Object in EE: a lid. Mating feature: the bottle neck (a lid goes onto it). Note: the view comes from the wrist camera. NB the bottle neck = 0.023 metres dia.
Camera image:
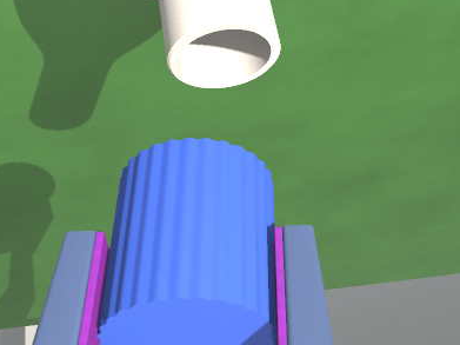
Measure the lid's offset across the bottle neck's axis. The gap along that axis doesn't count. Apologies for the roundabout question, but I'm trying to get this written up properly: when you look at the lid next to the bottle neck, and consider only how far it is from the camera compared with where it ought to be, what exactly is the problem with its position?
It's too far from the camera
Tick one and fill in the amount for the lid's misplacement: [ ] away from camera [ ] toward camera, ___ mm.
Away from camera, 6.4 mm
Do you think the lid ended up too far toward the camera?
No
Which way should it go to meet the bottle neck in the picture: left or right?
Right
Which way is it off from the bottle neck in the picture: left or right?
Left
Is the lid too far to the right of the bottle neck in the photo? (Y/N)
N
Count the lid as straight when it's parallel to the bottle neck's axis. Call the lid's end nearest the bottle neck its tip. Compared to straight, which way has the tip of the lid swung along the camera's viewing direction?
Away from the camera
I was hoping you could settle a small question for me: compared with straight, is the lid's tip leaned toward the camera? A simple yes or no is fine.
No
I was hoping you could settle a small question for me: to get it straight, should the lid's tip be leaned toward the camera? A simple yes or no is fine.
Yes
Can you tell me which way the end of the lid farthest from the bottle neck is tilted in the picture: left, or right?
Left
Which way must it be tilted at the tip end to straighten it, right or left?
left
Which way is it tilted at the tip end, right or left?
right
